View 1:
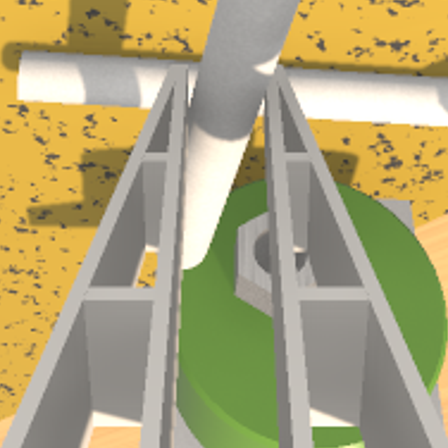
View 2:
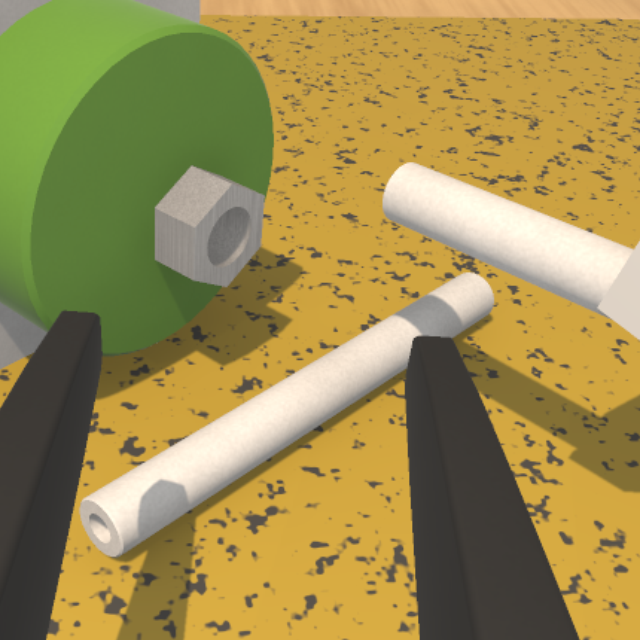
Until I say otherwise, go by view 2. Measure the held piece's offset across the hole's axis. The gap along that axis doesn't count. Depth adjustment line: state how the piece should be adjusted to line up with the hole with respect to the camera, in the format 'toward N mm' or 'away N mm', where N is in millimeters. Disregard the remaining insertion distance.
toward 14.4 mm
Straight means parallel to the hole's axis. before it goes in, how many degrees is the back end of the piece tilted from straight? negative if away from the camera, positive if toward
+7°
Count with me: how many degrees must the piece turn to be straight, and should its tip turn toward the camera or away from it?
7 degrees, toward the camera.
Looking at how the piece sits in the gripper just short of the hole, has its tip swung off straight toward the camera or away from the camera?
Its tip has swung 7° away from the camera.
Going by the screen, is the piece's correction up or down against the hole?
The correction is down on the screen.
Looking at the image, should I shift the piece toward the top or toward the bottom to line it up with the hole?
Shift it toward the bottom of the image.
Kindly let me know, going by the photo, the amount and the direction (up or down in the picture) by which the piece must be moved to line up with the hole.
Down, 21.6 mm
